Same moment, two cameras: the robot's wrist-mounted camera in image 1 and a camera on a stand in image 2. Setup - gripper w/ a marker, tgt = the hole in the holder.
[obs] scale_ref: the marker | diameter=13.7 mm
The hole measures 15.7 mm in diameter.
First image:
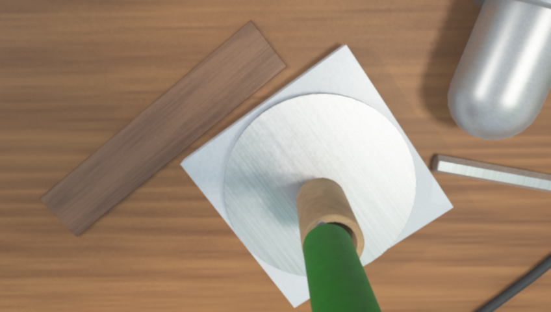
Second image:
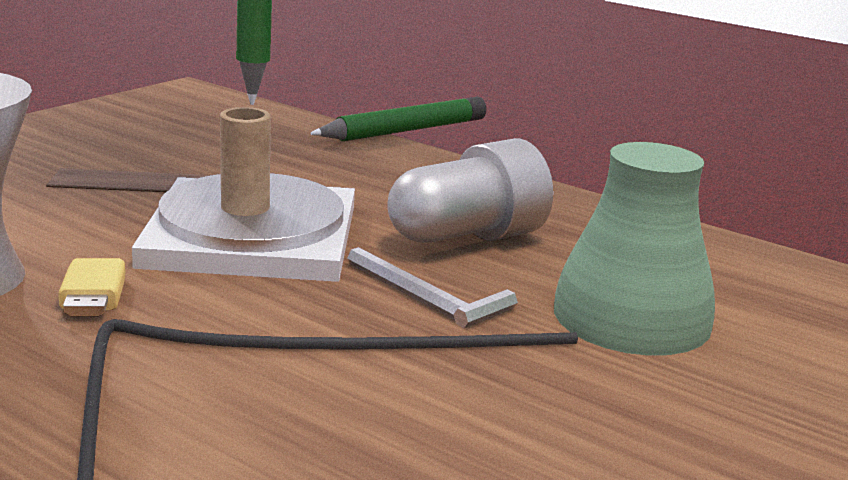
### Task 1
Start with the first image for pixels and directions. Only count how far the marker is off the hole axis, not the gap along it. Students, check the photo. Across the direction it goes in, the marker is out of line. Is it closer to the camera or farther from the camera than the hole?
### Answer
Closer

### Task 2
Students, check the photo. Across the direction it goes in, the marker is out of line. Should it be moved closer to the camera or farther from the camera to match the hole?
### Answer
Farther

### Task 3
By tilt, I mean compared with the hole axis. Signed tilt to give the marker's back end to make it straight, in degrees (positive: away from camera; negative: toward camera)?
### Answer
+2°

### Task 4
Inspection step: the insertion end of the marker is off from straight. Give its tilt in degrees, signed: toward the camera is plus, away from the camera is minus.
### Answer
-2°

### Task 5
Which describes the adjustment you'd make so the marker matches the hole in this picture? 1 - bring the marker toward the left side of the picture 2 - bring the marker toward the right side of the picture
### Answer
2

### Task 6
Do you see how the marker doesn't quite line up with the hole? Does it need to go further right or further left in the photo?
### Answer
It needs to go further right.
